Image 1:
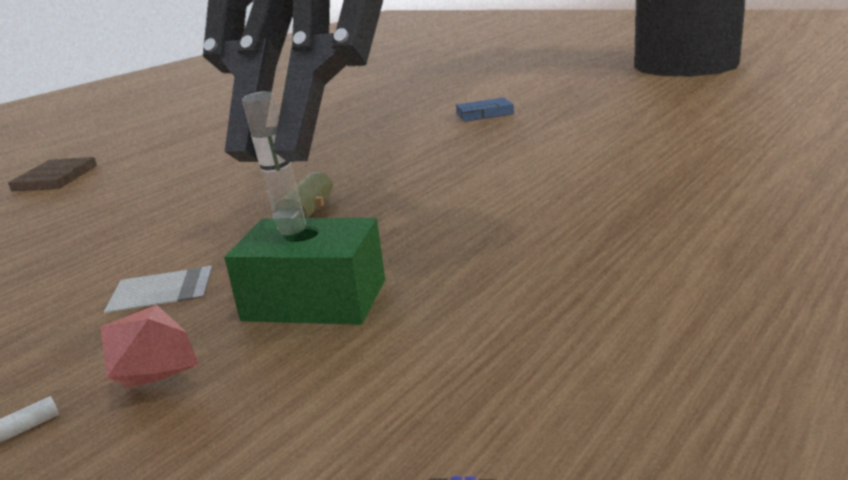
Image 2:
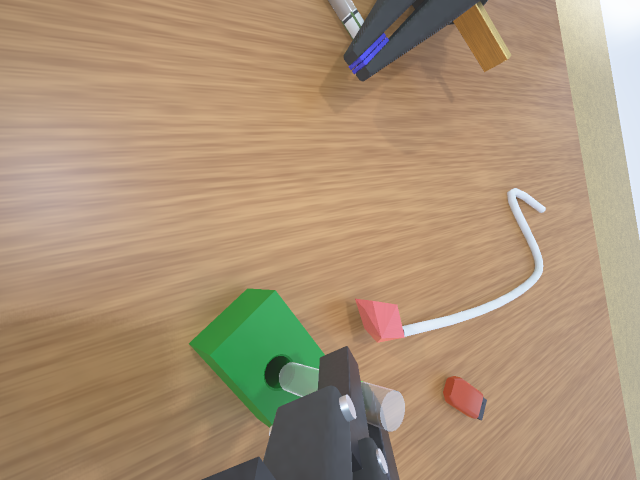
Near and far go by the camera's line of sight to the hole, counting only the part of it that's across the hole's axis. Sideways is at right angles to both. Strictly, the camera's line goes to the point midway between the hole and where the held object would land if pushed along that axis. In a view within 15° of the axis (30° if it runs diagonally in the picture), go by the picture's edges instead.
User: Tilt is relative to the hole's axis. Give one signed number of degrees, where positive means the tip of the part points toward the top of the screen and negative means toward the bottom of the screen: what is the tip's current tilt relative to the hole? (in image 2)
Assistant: -3
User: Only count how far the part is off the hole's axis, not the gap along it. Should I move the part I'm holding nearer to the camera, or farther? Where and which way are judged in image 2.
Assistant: I should move it nearer.
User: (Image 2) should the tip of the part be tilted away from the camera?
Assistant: yes
